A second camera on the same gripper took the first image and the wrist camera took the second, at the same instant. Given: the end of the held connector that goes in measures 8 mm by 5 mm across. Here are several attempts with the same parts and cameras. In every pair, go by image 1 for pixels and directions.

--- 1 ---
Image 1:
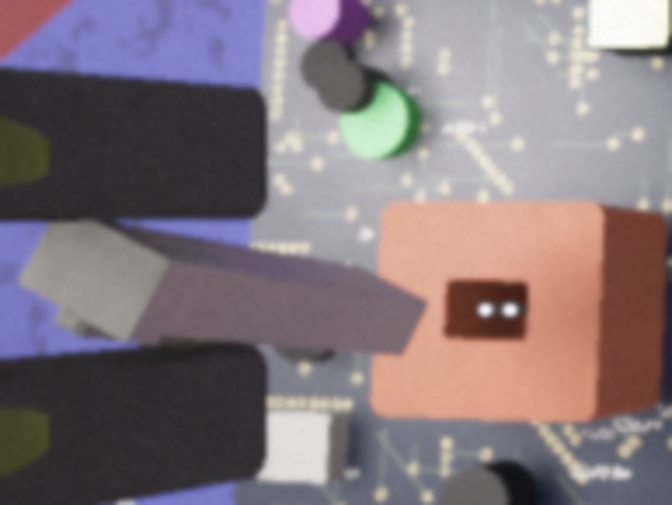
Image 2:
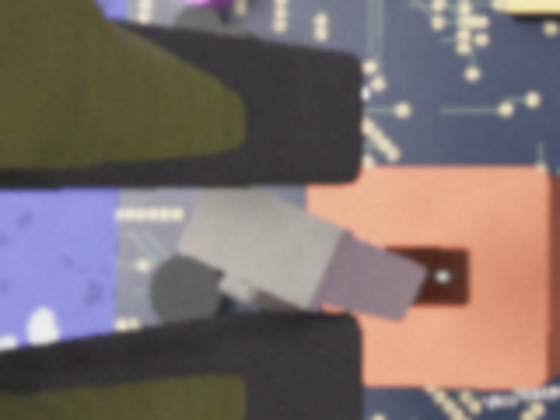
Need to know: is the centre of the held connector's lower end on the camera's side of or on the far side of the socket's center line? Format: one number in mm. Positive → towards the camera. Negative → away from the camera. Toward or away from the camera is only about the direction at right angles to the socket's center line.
-1

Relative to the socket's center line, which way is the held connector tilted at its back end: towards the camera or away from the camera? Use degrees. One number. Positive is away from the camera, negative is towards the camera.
-1

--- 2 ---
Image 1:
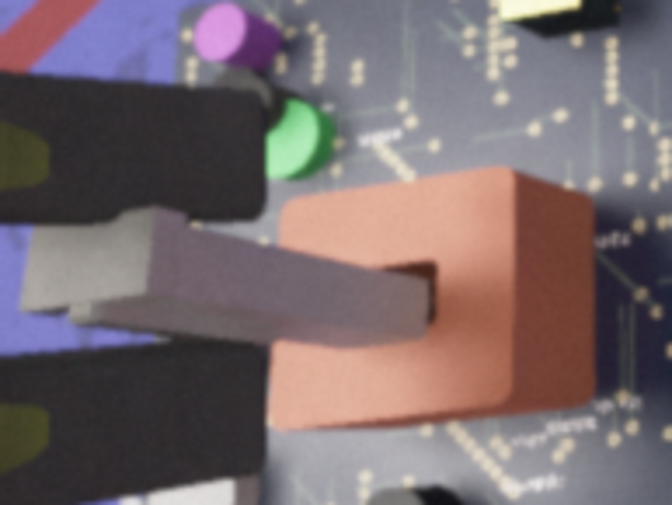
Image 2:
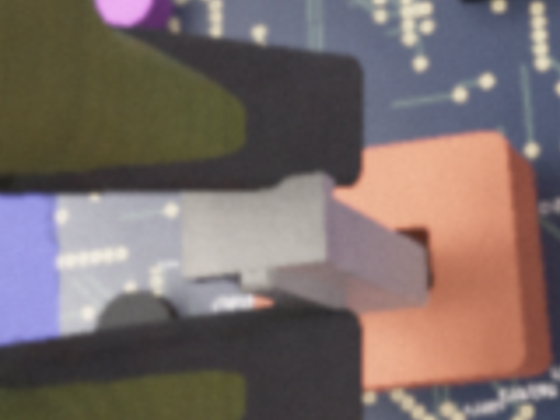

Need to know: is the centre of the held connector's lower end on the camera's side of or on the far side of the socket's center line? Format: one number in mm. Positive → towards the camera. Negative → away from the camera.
0

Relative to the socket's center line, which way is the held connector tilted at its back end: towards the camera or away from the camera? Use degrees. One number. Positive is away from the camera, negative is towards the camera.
1

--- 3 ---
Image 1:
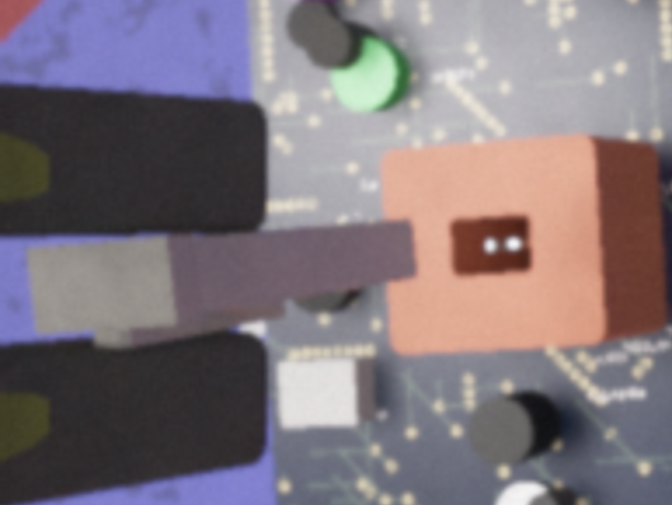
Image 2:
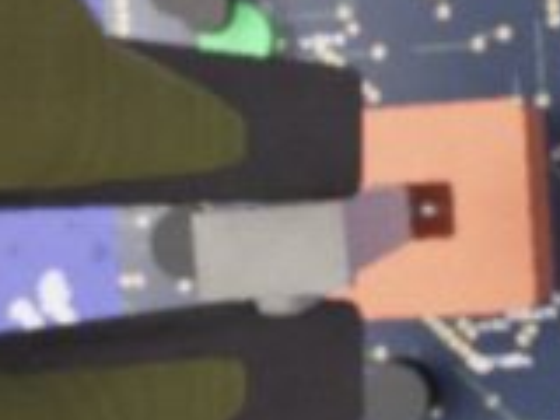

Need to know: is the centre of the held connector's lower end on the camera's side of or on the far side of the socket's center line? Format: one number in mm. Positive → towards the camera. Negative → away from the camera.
0

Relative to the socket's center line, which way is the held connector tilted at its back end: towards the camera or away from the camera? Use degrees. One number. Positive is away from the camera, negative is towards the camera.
-5
